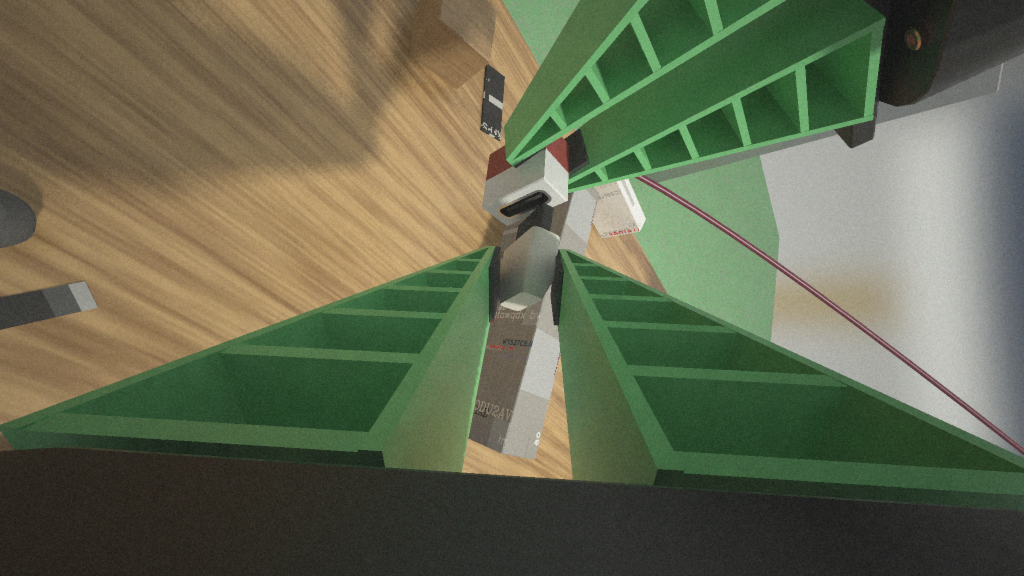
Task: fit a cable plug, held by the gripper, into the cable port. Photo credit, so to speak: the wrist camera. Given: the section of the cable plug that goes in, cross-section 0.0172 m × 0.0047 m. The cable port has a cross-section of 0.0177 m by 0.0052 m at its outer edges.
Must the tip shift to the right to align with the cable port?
no

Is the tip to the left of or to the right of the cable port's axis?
right

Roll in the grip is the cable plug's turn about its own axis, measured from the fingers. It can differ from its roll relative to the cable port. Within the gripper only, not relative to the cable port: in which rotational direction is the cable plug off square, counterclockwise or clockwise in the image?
Clockwise

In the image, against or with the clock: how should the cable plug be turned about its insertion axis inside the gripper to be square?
against the clock

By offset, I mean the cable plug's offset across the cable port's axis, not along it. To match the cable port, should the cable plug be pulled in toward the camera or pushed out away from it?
Pulled in

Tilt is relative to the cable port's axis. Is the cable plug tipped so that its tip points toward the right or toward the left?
Its tip points toward the right.

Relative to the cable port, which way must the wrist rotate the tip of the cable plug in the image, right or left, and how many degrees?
Left, 5 degrees

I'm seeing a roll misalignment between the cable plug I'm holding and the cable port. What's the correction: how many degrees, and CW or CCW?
22° CW

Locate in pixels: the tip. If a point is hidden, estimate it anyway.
(535, 217)

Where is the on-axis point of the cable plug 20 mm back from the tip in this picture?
(525, 270)

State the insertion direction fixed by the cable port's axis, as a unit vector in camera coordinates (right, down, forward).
[0.09, -0.91, 0.40]

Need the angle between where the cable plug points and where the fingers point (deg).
42°

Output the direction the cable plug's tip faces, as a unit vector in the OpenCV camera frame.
[0.17, -0.90, 0.40]

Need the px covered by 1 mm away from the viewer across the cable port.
1.9

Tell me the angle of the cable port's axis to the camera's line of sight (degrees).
53°

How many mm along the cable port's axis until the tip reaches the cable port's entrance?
1.3 mm

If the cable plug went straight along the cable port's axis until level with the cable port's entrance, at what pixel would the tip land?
(535, 214)

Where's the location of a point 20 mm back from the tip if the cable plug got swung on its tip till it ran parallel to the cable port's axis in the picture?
(531, 270)

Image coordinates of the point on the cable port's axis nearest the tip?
(523, 208)
